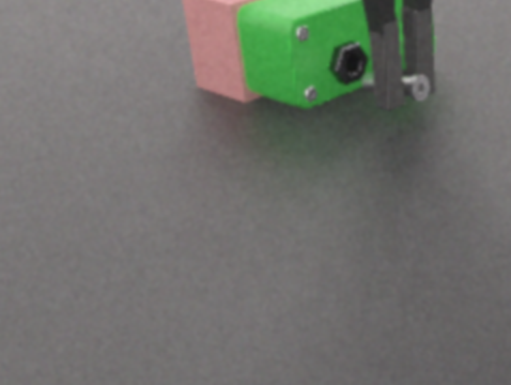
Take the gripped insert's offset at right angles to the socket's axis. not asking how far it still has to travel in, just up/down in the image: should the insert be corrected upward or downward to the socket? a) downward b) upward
b
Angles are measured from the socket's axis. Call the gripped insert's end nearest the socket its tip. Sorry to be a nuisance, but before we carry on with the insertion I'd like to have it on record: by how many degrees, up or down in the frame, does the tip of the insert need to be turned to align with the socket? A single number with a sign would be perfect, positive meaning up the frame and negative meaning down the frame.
+8°
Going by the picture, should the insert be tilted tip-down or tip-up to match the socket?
tip-up
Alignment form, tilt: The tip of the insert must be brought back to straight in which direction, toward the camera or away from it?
The tip must be brought back 5° away from the camera.
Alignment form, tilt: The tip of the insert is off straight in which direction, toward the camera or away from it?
The tip is off straight by 5° toward the camera.
